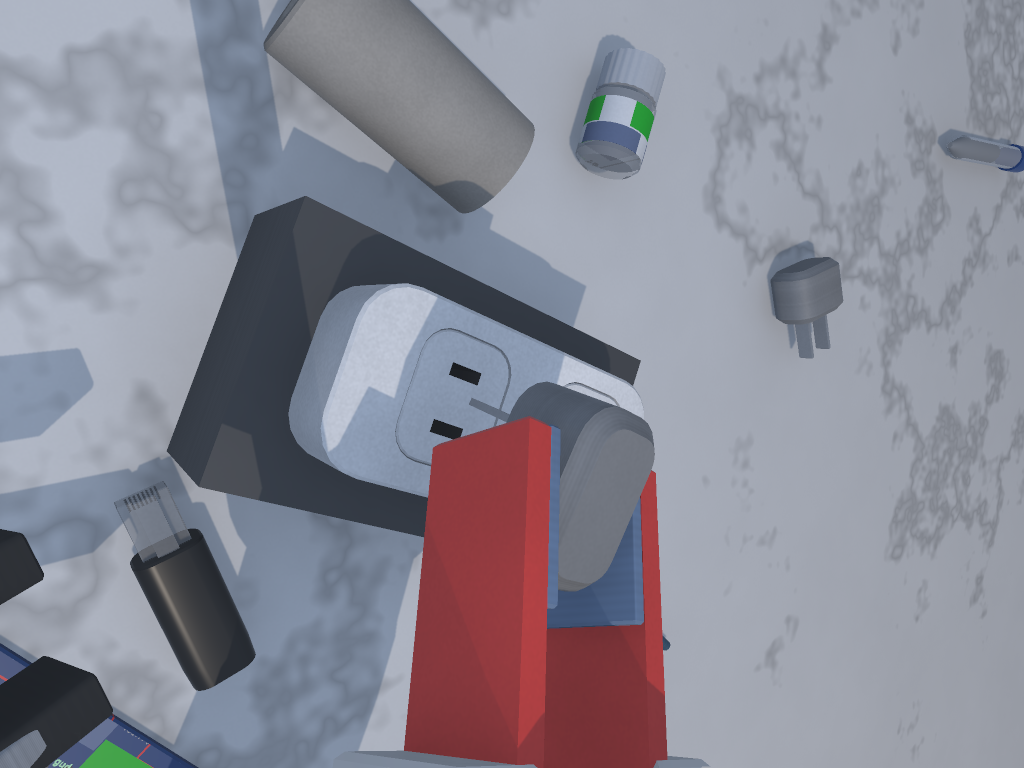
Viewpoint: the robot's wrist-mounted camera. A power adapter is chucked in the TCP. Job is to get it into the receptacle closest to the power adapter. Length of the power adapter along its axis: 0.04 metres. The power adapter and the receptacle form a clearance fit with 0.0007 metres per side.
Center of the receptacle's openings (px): [456, 402]
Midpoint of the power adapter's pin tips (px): [467, 434]
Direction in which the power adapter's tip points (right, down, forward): [-0.60, -0.24, 0.76]
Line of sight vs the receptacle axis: 30.5°
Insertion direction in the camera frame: [-0.56, -0.10, 0.82]
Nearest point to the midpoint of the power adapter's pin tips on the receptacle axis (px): [477, 407]
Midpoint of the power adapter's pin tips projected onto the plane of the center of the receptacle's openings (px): [447, 427]
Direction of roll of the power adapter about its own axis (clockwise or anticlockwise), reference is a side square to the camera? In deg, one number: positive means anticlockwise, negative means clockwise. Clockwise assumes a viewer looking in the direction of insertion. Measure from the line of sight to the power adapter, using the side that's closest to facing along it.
5.4
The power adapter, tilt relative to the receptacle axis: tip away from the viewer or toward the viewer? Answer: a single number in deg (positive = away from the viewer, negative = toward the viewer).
-5.8
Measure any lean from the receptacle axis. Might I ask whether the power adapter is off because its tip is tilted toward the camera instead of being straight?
Yes
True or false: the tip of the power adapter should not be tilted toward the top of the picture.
True
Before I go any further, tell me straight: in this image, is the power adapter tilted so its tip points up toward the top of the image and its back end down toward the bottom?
Yes
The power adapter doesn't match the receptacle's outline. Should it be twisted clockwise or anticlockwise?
anticlockwise
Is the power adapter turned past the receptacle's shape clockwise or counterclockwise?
clockwise
